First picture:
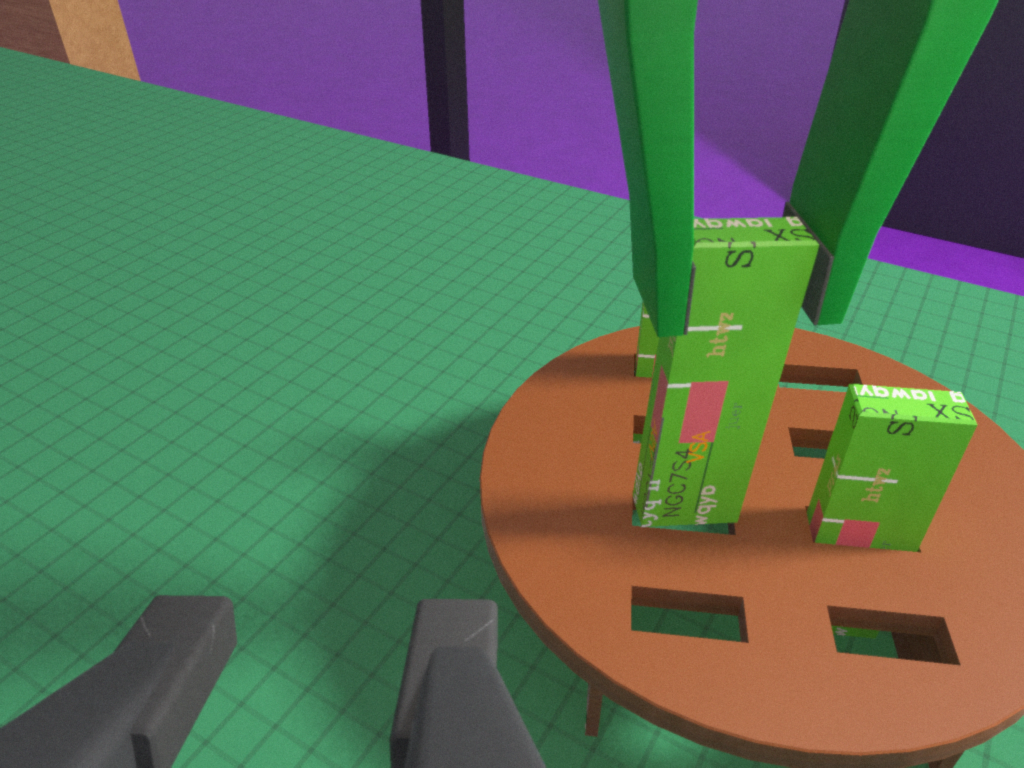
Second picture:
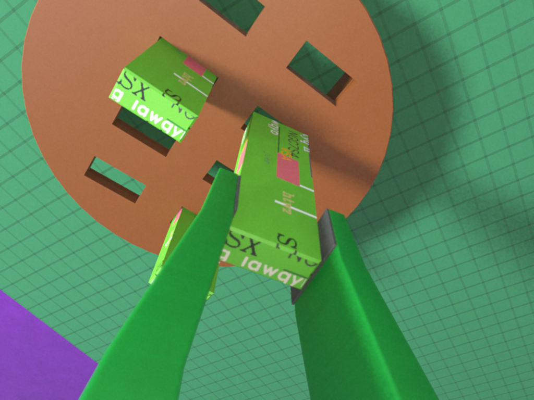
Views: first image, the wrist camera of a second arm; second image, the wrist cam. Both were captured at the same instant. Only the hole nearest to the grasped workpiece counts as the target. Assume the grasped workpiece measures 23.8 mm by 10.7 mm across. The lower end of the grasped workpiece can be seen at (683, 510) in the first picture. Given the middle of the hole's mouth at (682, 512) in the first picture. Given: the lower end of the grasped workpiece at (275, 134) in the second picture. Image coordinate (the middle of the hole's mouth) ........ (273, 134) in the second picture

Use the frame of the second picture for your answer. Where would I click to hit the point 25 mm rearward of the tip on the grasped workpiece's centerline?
(273, 162)

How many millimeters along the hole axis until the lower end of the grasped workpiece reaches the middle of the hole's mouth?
2.0 mm

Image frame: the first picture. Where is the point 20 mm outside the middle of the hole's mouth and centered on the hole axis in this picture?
(693, 454)

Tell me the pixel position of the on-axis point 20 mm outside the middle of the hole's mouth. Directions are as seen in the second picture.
(273, 156)

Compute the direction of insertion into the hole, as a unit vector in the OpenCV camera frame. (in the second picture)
[0.02, -0.55, 0.84]

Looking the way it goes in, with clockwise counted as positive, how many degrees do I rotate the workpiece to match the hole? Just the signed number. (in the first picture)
+12

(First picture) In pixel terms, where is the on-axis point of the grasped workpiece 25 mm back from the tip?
(700, 435)

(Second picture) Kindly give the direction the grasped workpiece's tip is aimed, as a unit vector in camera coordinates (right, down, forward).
[0.05, -0.54, 0.84]

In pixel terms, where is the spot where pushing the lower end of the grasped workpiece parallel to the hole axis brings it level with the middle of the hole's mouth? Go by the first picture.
(682, 515)

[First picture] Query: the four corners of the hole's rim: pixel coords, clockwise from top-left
(632, 490), (731, 499), (735, 535), (632, 525)

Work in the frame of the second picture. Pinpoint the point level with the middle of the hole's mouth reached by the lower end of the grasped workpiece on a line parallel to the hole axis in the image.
(275, 132)

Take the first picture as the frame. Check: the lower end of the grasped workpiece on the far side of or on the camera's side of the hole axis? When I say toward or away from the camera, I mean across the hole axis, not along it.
camera's side

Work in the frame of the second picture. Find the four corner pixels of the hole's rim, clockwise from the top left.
(257, 105), (306, 140), (288, 161), (240, 128)

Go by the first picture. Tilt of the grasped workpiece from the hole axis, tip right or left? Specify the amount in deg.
2° left

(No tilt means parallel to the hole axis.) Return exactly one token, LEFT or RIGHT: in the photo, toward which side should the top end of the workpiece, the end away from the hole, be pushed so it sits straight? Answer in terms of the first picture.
LEFT
